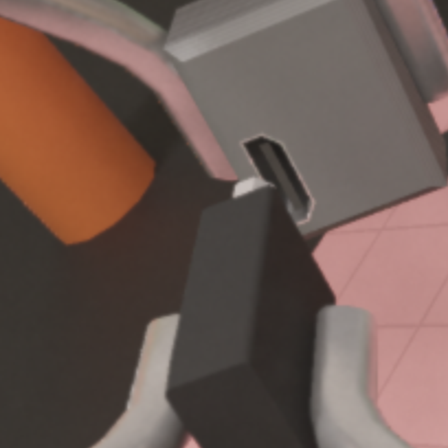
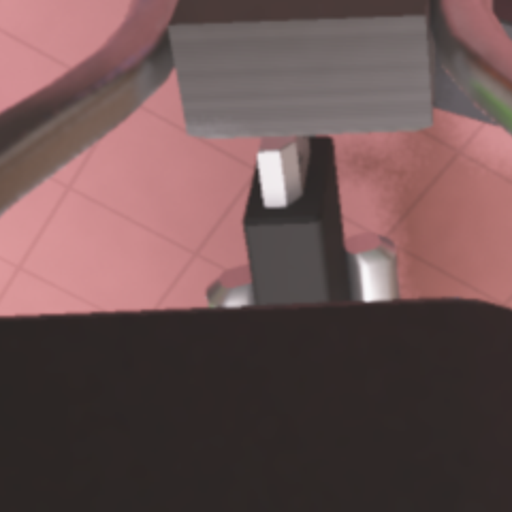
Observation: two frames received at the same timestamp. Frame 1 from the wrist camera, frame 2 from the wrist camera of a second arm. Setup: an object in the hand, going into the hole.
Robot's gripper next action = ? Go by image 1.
It's lined up and straight, so guide it straight in.
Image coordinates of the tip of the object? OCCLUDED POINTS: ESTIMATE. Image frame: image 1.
[275, 220]
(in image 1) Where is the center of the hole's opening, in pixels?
[281, 179]
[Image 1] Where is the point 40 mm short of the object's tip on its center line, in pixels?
[251, 403]
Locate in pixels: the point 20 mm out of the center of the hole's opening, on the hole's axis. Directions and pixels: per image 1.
[271, 253]
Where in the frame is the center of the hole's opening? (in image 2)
[272, 42]
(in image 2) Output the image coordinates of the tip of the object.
[282, 119]
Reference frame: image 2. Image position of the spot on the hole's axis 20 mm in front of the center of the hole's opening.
[289, 170]
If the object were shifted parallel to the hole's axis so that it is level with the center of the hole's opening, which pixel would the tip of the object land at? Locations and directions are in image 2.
[272, 43]
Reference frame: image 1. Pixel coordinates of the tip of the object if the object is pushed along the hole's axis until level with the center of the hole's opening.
[281, 178]
